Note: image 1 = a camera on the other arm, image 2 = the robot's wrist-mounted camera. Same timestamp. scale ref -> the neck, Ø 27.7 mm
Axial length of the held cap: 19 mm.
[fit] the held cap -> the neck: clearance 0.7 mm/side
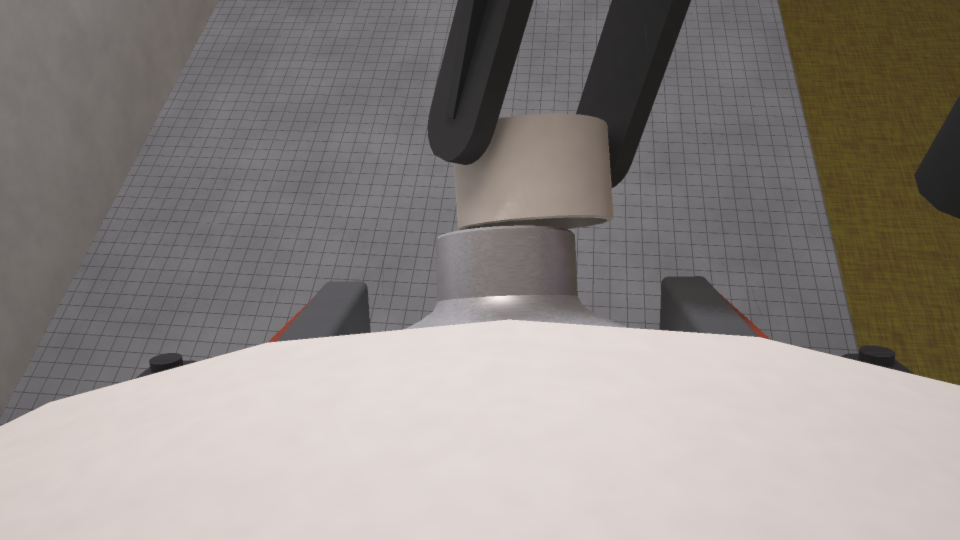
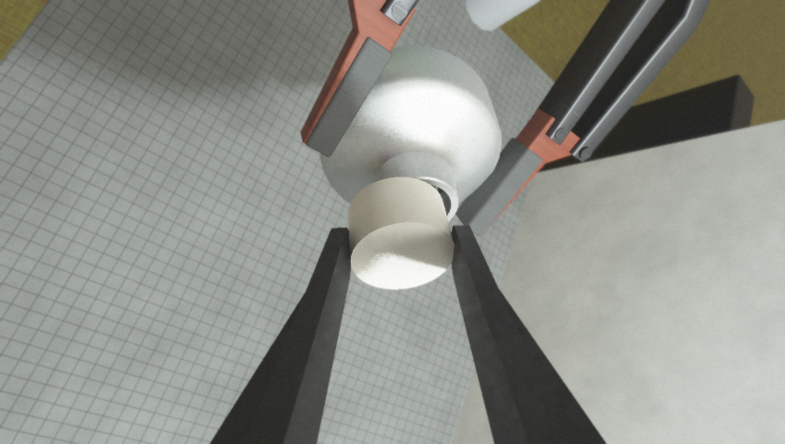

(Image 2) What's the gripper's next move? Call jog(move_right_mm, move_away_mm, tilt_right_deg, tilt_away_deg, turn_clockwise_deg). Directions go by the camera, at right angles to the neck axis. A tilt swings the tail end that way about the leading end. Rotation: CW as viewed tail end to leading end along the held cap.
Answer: jog(7.3, 1.3, -3, 2, 0)
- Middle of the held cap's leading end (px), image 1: (535, 226)
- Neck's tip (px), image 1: (504, 236)
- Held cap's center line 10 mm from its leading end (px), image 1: (532, 177)
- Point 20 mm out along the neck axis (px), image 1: (500, 137)
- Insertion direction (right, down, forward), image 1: [0.04, 0.99, -0.09]
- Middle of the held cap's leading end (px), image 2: (395, 213)
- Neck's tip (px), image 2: (417, 208)
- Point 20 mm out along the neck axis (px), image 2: (423, 255)
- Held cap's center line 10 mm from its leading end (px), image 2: (399, 235)
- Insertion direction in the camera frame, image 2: [-0.06, -0.77, 0.64]
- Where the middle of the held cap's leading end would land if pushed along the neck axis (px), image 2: (395, 207)
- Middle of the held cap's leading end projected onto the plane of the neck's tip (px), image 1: (535, 237)
